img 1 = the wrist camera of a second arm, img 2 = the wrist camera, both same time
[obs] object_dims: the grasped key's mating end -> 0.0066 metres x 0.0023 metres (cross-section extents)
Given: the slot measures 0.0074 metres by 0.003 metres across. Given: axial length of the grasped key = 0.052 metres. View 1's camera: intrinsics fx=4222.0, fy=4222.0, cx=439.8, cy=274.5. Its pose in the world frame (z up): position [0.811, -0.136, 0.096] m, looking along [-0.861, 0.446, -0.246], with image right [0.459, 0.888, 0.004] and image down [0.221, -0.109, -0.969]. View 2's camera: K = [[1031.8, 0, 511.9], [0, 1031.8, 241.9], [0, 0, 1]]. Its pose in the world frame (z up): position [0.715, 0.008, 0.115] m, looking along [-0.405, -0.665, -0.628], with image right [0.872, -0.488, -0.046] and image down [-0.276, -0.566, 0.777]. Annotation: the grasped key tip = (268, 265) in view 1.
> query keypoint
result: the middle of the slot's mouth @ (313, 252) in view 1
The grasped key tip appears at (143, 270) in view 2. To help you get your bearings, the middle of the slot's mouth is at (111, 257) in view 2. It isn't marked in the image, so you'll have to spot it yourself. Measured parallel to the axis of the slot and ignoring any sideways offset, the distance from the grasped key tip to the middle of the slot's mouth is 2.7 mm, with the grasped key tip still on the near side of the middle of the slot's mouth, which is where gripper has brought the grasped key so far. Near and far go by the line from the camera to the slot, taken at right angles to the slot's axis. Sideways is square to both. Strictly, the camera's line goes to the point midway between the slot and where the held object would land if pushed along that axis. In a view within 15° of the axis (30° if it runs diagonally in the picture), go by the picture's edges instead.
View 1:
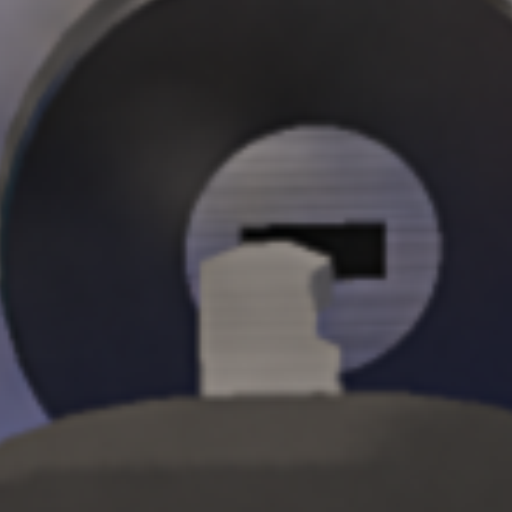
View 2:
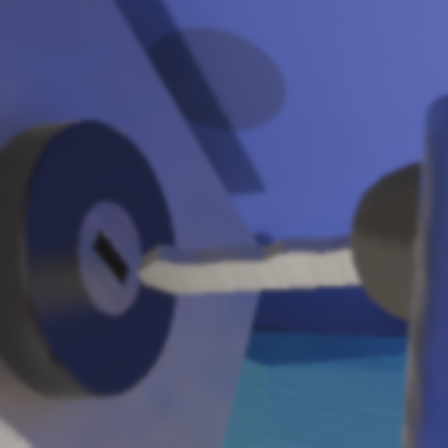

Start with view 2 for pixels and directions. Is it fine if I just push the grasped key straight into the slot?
Not yet. Tilt the grasped key's rear end 6 degrees towards the camera, pivoting on its tip. Shift the grasped key 1.7 mm up in the image and 1.9 mm towards the camera. Then push it straight in.

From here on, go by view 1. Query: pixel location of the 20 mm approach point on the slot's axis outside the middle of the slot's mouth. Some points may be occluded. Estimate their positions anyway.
(366, 358)

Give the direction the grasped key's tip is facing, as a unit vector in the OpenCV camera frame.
[-0.06, -0.29, 0.96]

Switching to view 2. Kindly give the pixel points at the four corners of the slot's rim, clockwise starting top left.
(99, 226), (130, 267), (123, 287), (91, 247)

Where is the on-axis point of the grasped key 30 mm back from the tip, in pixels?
(404, 255)

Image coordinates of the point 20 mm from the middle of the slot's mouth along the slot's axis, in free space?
(280, 243)

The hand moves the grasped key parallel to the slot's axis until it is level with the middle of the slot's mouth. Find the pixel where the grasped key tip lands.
(121, 271)

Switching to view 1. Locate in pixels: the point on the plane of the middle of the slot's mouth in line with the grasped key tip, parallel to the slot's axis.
(262, 252)

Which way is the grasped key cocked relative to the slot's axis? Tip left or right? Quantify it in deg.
right, 6 degrees
